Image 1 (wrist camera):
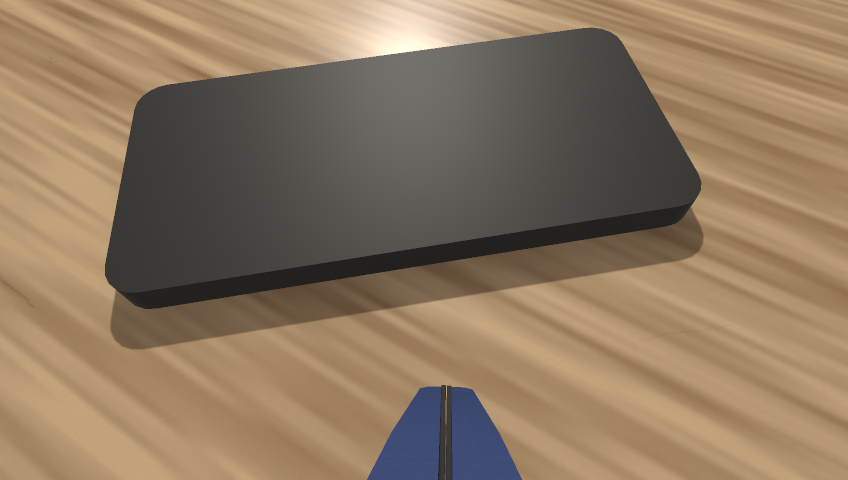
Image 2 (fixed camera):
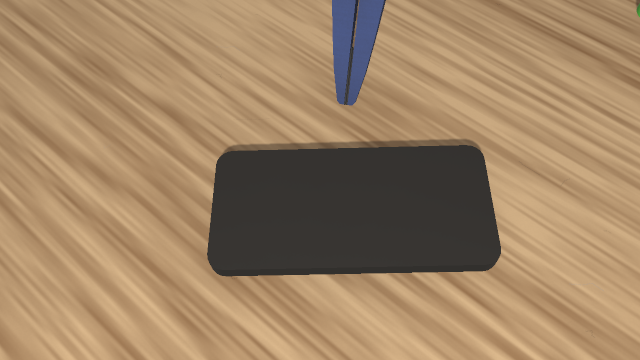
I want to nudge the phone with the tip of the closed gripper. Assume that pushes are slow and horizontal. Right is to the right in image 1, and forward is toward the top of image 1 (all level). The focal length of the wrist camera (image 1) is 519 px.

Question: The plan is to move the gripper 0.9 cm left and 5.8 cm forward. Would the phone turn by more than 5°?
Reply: No.
